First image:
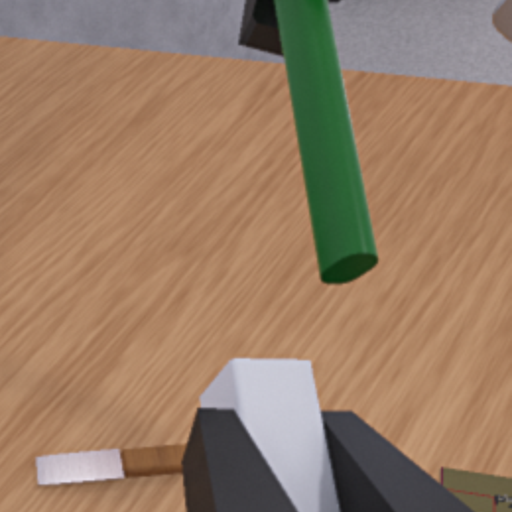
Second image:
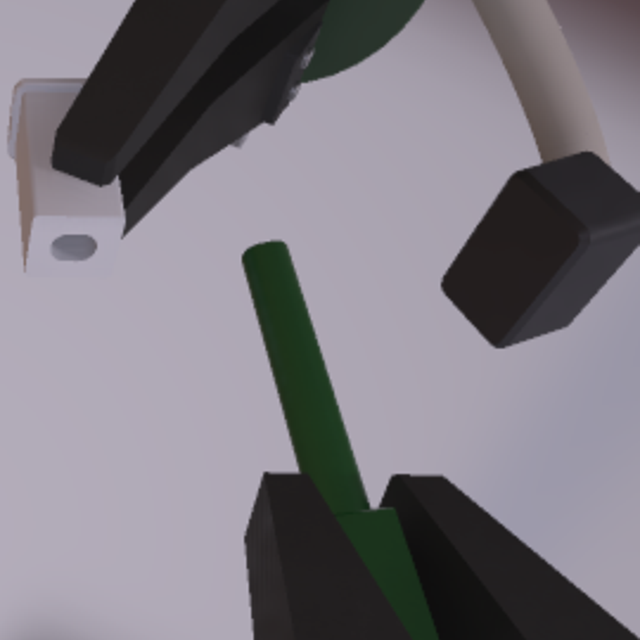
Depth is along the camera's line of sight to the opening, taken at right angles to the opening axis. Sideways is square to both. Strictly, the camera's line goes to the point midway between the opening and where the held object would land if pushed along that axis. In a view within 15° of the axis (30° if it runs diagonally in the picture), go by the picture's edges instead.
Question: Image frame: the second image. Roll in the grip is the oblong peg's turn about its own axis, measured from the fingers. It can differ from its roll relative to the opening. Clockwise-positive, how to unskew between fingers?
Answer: +17°
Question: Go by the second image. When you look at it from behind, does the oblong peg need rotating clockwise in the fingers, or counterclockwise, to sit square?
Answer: clockwise
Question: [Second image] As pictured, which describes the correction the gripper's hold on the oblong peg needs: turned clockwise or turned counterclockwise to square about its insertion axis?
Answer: It needs to be turned clockwise.
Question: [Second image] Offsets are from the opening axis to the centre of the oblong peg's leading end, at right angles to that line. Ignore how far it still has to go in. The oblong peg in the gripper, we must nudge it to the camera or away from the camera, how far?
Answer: To the camera, 13 mm.
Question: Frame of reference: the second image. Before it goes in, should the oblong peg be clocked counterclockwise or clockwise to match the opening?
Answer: clockwise
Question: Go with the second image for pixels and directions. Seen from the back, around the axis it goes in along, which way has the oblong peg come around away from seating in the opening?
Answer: Counterclockwise
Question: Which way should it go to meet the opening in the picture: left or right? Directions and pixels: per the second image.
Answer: Left
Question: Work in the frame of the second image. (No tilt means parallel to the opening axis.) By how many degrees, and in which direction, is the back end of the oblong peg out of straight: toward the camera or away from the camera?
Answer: 2°, toward the camera
